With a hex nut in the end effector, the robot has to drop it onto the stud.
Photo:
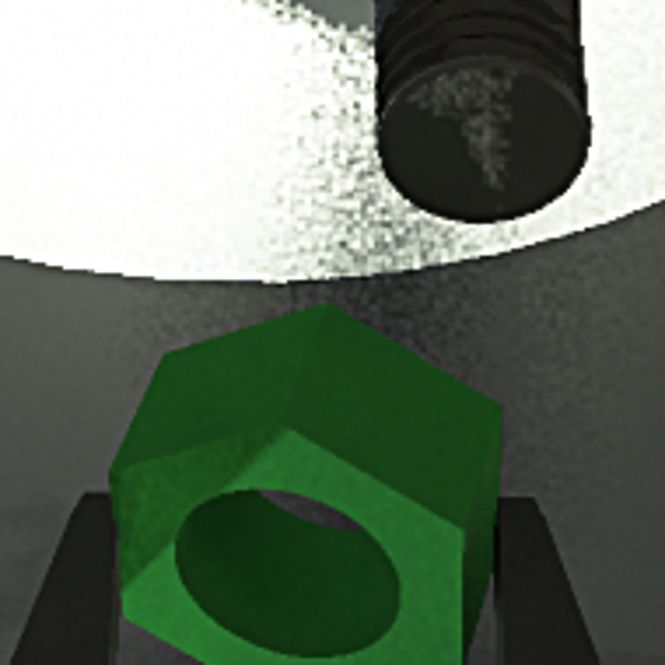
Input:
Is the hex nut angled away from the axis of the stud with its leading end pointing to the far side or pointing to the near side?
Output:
far side
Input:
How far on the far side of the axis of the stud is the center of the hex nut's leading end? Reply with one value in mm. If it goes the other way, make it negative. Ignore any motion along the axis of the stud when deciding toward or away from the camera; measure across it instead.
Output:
+13.4
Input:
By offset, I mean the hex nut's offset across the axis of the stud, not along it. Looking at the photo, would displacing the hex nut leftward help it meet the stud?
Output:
No
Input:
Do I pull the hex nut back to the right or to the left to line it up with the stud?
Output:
right
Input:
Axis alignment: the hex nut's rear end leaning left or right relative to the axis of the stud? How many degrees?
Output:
14° left
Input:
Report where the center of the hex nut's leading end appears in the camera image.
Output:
[334, 449]
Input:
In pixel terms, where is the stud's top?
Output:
[484, 147]
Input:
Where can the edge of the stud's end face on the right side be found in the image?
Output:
[590, 145]
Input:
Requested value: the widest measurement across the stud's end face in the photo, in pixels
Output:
213
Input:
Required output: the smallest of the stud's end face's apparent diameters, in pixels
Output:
164
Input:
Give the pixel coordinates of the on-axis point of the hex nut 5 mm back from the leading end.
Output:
[307, 522]
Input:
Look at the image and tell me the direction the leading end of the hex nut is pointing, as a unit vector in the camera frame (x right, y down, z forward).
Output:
[0.25, -0.64, 0.72]
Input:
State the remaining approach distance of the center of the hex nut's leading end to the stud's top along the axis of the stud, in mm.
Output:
5.7 mm
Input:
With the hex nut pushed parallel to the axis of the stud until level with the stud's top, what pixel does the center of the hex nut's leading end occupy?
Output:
[335, 364]
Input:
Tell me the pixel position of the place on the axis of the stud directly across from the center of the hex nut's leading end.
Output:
[488, 231]
